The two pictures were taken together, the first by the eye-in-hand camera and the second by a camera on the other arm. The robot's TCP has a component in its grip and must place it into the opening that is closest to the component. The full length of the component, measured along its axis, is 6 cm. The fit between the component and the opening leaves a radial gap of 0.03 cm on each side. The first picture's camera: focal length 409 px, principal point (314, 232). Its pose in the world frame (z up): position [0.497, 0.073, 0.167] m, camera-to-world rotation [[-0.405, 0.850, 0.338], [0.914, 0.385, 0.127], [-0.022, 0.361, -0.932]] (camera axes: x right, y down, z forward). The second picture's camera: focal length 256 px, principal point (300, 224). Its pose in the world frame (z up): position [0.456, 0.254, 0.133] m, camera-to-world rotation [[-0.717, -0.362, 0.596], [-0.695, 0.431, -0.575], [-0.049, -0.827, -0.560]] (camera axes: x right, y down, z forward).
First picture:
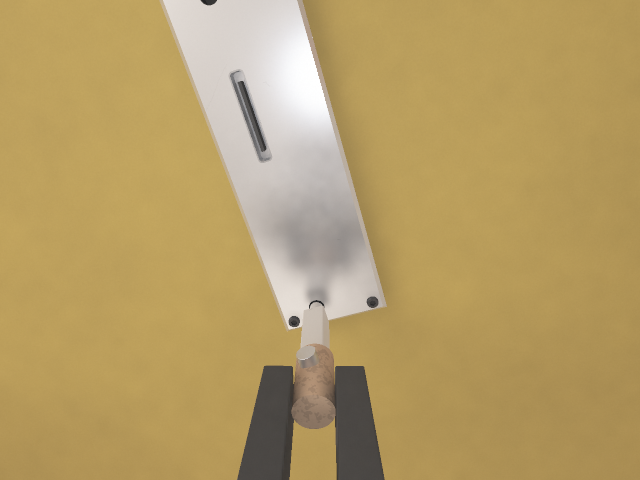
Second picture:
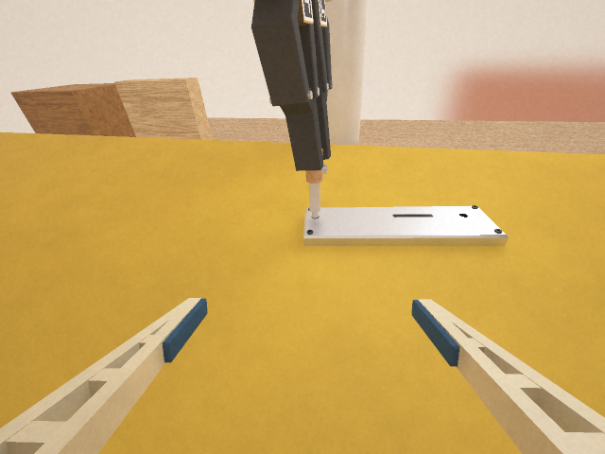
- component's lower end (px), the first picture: (316, 307)
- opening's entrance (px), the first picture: (316, 306)
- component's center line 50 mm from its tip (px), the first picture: (314, 387)
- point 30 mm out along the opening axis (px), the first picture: (315, 349)
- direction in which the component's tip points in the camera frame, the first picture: [0.02, -0.36, 0.93]
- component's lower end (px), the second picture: (315, 216)
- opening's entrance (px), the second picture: (315, 216)
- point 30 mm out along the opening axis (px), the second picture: (314, 186)
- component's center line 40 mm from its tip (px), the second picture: (314, 174)
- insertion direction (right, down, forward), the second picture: [0.05, 0.83, 0.56]
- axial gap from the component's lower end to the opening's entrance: 0.2 mm
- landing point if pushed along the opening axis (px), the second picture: (315, 216)
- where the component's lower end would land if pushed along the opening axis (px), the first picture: (316, 307)
